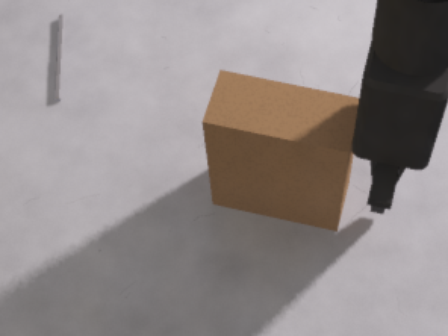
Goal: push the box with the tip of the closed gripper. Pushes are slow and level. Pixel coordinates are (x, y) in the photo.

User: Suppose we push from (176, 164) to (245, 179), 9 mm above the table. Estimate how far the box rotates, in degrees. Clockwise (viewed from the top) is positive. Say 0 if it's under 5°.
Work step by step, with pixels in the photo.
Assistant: In the photo, it goes mostly right.
The center of mass is at (282, 155). Projected to the push's height, it's at (281, 186).
The push's line passes through the center of mass.
Pushing right, through the center of mass, slides it with almost no turn.
Answer: 0
